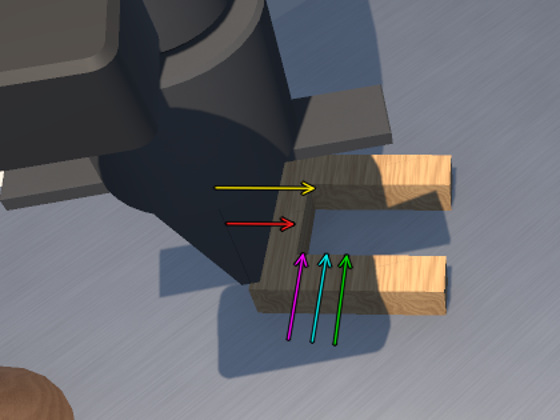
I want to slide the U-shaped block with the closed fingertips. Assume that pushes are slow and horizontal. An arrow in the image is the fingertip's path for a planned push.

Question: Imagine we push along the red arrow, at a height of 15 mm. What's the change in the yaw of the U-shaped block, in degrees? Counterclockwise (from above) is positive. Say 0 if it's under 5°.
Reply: 0

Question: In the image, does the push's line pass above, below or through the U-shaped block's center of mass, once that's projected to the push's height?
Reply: Through it

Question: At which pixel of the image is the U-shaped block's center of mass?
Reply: (344, 231)

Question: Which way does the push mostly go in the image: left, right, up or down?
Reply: right

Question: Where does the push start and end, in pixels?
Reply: From (226, 223) to (292, 224)
